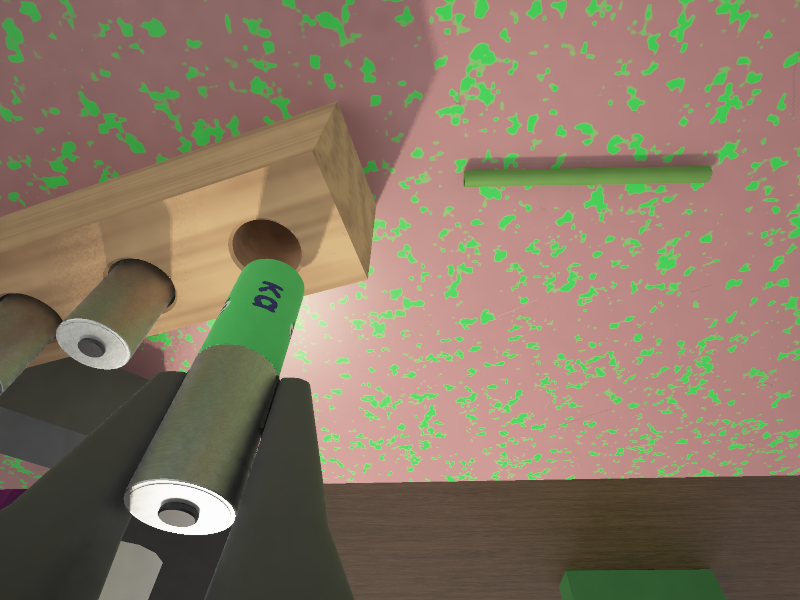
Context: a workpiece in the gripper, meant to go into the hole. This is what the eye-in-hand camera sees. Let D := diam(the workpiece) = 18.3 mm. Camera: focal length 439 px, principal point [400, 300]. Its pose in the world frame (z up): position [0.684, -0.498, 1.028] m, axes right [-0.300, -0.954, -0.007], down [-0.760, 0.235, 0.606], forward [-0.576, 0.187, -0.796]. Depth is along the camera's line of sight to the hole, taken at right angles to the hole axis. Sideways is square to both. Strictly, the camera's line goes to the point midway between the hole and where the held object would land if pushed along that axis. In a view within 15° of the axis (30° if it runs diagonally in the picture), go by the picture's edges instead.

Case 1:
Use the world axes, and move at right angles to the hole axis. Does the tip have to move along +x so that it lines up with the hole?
Yes

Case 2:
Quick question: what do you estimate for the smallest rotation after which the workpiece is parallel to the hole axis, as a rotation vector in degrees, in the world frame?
[0, 0, 0]

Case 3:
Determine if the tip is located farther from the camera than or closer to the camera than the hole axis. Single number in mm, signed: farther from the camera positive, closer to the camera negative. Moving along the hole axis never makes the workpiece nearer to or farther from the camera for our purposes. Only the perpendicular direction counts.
3.6

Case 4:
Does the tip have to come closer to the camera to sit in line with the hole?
Yes

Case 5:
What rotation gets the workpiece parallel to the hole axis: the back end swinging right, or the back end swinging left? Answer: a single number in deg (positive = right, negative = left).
0.0

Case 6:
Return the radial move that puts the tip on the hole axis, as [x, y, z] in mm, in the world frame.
[6.3, 1.1, 0.0]

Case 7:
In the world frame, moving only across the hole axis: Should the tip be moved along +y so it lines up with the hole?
Yes
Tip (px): [272, 285]
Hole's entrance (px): [266, 251]
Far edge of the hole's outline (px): [256, 276]
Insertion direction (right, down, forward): [0.01, -0.61, 0.80]
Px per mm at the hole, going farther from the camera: 2.8
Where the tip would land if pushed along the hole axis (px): [279, 268]
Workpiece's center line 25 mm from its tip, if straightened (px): [247, 345]
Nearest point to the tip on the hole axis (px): [258, 268]
